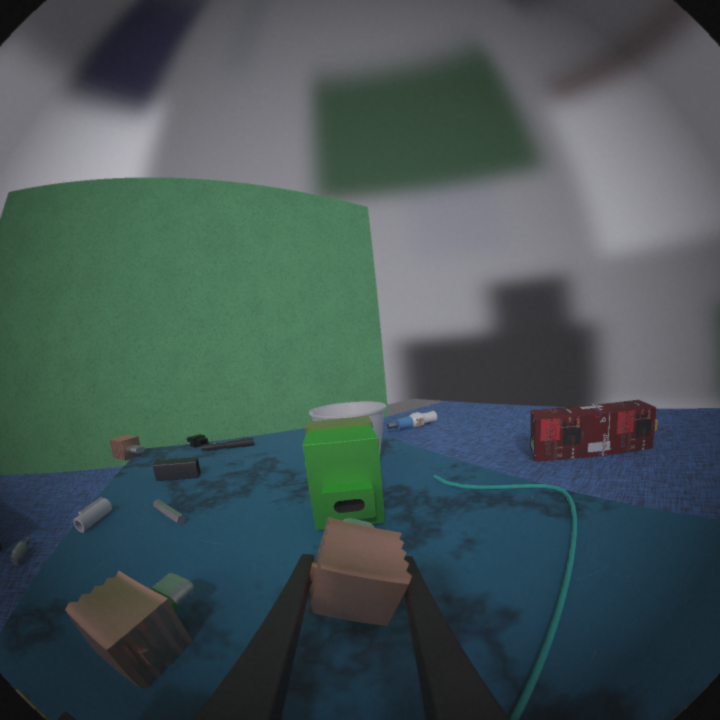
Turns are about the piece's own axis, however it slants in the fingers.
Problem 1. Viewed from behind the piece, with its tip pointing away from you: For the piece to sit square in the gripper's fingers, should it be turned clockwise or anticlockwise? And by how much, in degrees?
anticlockwise, 14 degrees
